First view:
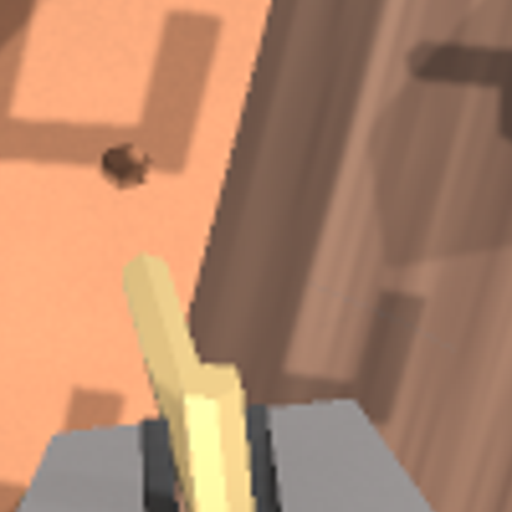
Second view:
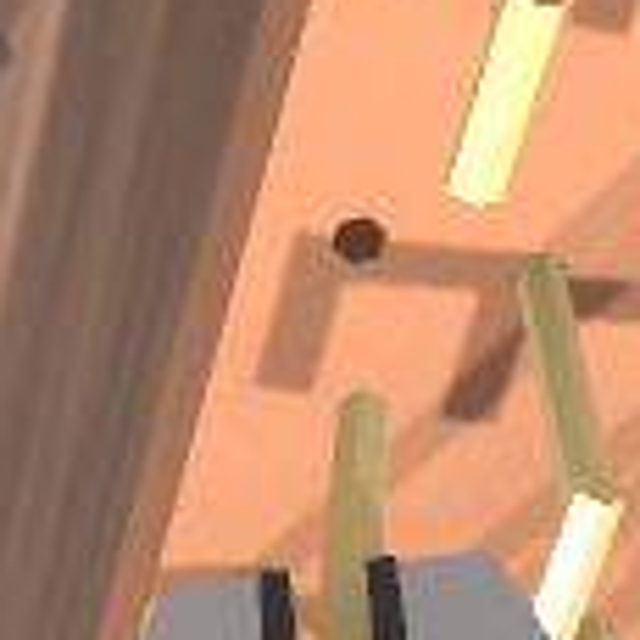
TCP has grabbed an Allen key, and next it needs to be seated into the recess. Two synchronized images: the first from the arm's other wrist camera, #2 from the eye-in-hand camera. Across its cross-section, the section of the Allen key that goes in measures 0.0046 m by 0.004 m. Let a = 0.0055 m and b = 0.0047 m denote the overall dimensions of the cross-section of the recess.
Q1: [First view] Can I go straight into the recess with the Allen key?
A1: Not yet. Tilt the Allen key's tail end 5.8° left and 2.0° towards the camera, pivoting on its tip. Turn it 18.9° clockwise, as seen from its tail end. Shift the Allen key 0.9 mm left and 0.9 mm away from the camera. Then push it straight in.
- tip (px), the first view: (144, 273)
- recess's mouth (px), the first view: (124, 167)
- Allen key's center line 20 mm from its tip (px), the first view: (181, 395)
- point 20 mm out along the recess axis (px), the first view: (132, 260)
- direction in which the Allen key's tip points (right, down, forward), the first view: [-0.22, -0.35, 0.91]
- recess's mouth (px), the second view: (359, 240)
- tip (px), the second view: (364, 409)
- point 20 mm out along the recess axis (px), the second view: (371, 367)
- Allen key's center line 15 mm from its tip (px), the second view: (354, 522)
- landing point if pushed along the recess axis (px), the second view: (350, 249)
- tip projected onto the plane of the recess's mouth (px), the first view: (133, 157)
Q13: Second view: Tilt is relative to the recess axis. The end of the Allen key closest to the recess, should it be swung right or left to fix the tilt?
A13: It should be swung left.
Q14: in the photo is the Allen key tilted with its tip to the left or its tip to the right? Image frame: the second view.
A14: right
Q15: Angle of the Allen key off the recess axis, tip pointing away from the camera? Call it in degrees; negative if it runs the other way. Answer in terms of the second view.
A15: 2.2
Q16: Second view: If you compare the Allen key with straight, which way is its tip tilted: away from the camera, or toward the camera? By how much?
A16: Away from the camera, 2.2 degrees
